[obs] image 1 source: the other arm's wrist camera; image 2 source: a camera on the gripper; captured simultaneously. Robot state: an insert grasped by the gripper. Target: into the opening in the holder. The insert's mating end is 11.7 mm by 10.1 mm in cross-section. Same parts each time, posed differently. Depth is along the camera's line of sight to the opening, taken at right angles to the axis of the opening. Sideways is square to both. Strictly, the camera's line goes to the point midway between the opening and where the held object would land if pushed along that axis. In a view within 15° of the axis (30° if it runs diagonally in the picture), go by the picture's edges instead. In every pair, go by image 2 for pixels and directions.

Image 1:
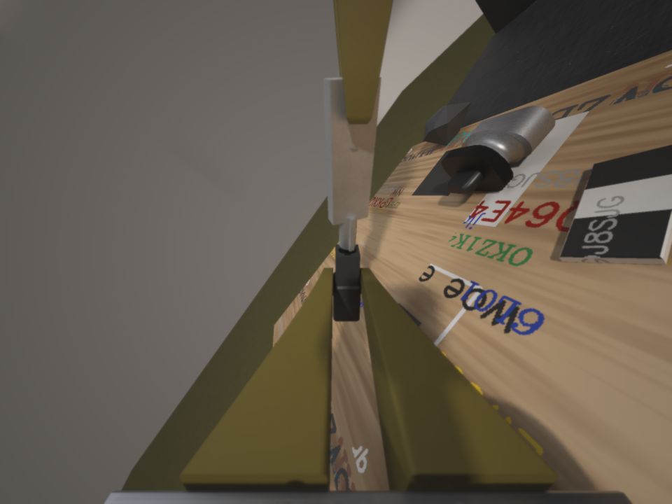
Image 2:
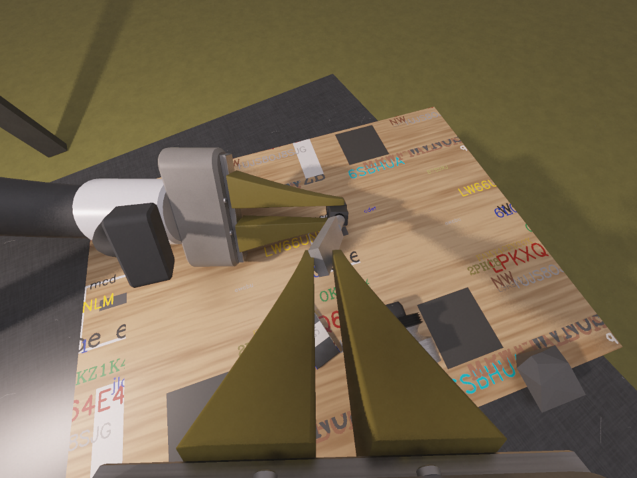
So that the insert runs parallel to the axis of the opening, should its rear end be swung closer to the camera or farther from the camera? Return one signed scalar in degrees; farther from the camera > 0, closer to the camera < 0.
5.7

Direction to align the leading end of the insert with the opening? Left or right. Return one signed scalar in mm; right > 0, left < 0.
0

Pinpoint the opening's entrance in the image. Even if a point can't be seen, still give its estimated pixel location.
(339, 218)

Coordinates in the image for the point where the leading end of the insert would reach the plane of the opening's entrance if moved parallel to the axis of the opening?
(339, 218)

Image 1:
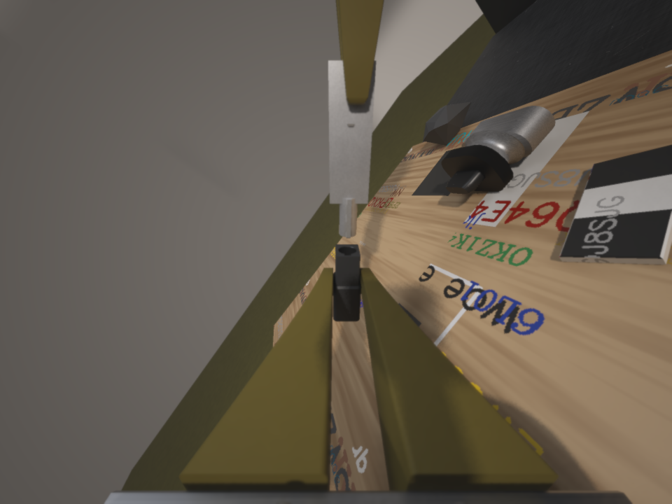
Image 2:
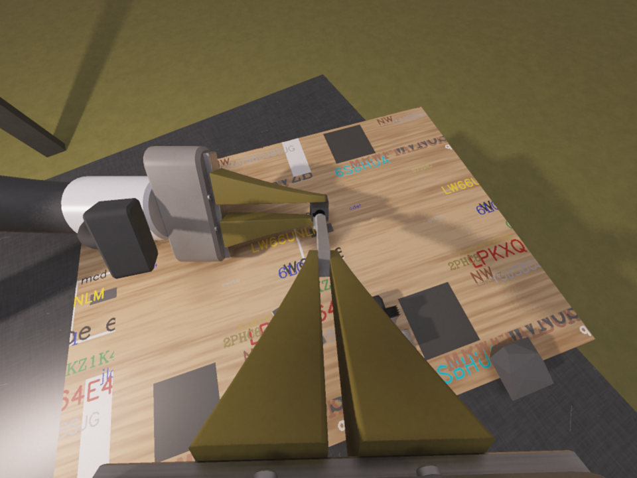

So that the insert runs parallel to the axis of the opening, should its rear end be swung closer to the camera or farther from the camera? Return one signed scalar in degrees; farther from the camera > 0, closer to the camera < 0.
0.0

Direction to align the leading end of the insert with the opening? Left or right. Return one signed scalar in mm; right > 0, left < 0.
0

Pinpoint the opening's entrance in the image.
(319, 214)

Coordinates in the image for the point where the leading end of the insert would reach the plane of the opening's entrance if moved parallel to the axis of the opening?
(319, 214)

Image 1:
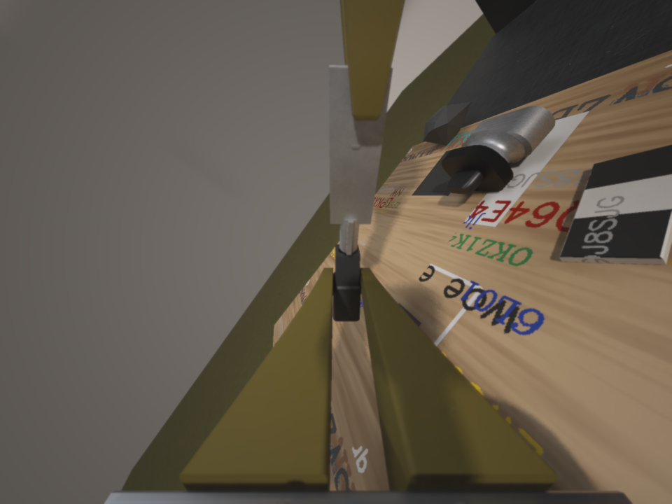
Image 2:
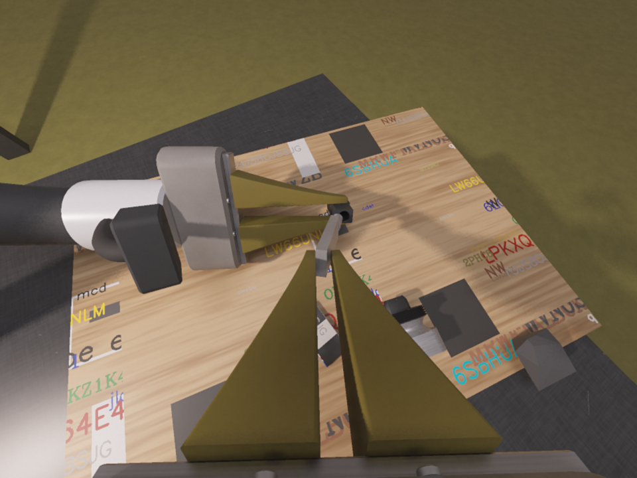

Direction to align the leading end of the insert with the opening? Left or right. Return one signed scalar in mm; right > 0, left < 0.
7

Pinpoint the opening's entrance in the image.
(344, 216)

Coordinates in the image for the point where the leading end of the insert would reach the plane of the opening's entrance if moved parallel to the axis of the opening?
(336, 216)

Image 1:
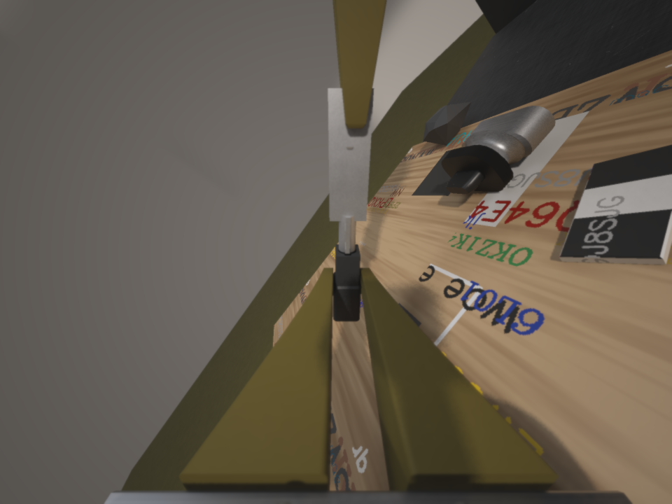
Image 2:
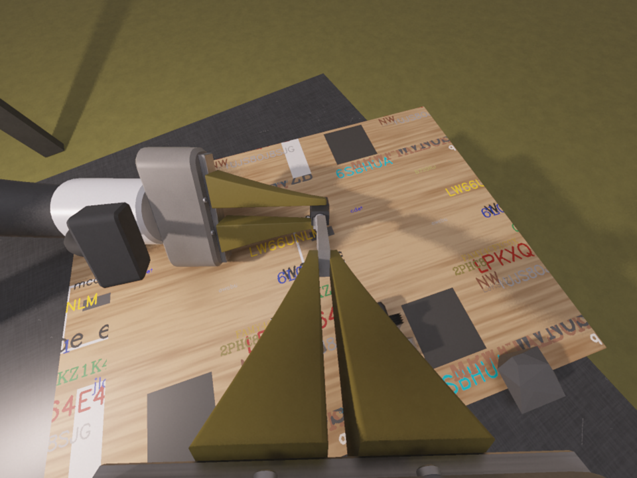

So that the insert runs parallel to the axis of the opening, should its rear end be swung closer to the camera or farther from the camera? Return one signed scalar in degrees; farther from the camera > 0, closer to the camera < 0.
0.0

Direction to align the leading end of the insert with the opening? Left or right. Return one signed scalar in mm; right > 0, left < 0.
0

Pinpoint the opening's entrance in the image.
(320, 218)

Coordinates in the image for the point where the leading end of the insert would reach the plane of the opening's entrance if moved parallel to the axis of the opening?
(320, 218)

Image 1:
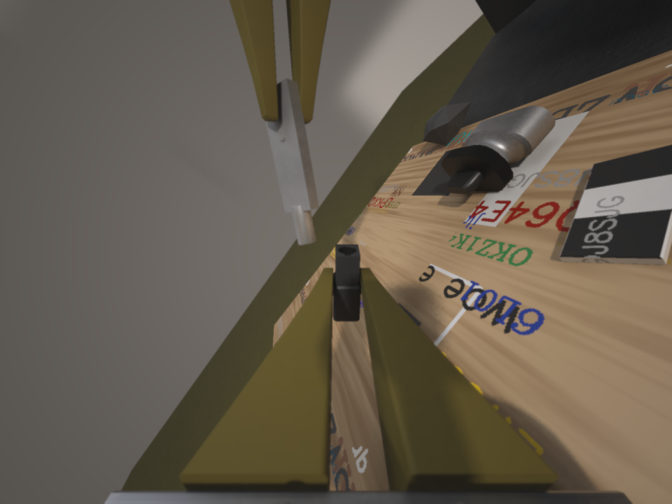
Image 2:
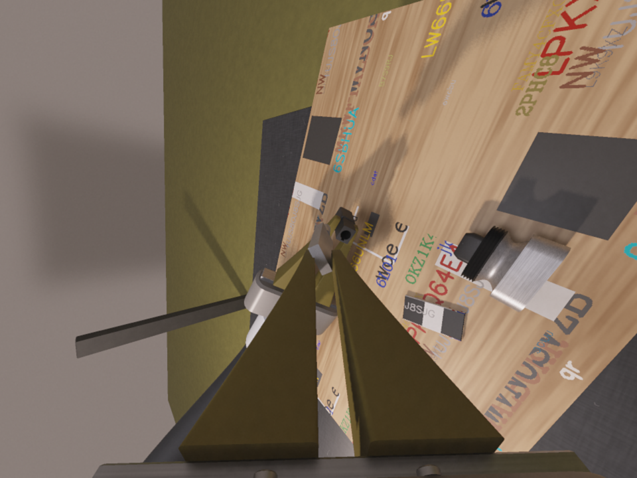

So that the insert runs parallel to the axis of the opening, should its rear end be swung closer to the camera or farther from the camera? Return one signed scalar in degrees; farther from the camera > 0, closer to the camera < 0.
13.5

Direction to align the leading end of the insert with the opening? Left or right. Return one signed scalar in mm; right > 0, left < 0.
20

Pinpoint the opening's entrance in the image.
(345, 235)

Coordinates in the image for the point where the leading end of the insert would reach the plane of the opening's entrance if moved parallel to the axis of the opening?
(325, 226)
